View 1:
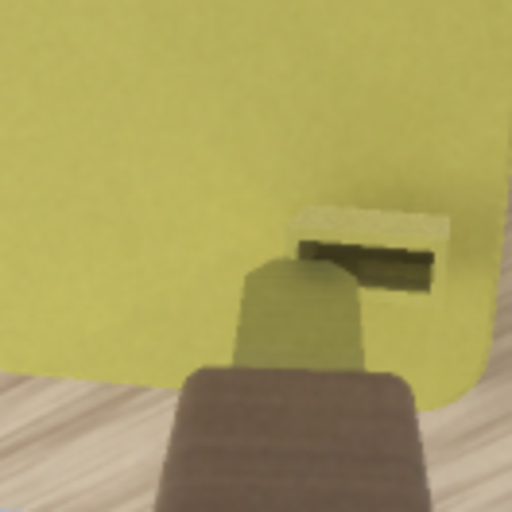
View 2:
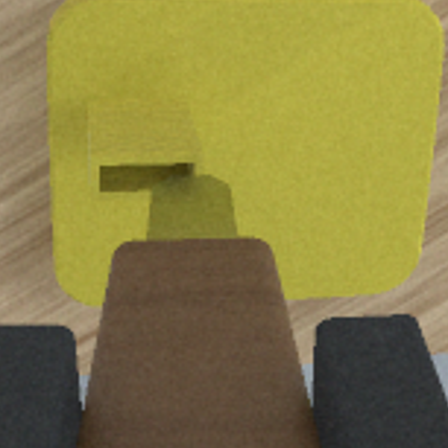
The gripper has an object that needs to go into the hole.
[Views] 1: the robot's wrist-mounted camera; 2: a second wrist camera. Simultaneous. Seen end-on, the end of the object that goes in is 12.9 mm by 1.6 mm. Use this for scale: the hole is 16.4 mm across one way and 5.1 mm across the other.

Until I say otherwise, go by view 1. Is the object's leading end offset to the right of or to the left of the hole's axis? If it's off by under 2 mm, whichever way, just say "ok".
Left
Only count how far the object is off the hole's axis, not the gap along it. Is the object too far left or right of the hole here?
left
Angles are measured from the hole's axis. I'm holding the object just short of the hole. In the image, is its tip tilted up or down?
Up
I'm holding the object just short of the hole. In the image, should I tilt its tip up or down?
Down
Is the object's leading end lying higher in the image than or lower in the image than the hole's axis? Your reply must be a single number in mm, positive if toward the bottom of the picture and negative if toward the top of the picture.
0
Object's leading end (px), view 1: (301, 262)
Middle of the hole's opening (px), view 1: (364, 266)
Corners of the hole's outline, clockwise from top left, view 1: (298, 239), (434, 251), (430, 293), (295, 281)
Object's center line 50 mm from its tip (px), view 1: (296, 430)
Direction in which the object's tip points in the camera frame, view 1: [0.01, -0.42, 0.91]
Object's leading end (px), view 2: (190, 177)
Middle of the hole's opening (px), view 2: (147, 177)
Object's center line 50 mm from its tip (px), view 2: (193, 279)
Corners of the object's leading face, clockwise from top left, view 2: (171, 176), (209, 175), (209, 179), (171, 180)
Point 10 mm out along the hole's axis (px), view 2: (151, 202)
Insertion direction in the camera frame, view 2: [-0.11, -0.34, 0.93]
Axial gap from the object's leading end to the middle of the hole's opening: 1 mm
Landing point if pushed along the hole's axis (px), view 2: (190, 176)
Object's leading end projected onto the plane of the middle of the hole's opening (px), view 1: (302, 261)
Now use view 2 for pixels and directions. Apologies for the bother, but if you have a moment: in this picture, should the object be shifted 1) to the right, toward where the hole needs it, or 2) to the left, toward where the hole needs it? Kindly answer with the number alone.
2
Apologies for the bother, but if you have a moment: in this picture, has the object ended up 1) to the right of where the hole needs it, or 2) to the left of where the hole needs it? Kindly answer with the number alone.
1
